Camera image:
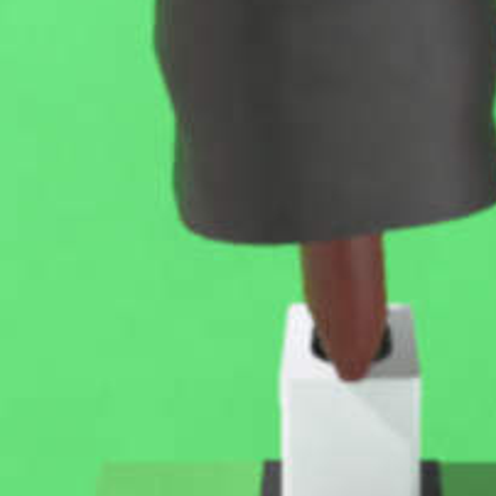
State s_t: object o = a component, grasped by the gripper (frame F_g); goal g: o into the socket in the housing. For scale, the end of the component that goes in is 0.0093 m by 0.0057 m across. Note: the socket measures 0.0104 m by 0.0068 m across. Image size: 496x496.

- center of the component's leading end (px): (350, 371)
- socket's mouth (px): (351, 338)
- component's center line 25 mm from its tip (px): (324, 49)
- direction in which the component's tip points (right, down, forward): [0.07, 0.93, 0.36]
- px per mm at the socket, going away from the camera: 5.1
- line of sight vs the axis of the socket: 65°
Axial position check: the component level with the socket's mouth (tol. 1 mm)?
yes
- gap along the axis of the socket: 0.5 mm
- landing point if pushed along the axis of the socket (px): (350, 377)
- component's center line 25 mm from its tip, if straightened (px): (350, 46)
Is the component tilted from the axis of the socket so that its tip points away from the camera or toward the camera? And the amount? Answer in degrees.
away, 1°
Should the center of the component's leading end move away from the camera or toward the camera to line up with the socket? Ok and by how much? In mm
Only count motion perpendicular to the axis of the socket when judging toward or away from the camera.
away, 6.9 mm
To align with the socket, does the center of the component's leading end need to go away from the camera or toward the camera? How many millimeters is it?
away, 6.9 mm
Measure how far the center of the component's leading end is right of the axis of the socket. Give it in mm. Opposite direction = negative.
0.0
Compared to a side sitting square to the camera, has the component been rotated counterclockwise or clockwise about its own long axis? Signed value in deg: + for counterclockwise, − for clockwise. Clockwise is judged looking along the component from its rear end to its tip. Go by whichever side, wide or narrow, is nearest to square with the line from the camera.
10
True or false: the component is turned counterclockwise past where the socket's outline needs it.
True
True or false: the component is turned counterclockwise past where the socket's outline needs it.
True
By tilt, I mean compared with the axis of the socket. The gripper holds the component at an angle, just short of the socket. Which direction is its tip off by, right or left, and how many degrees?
Right, 4 degrees
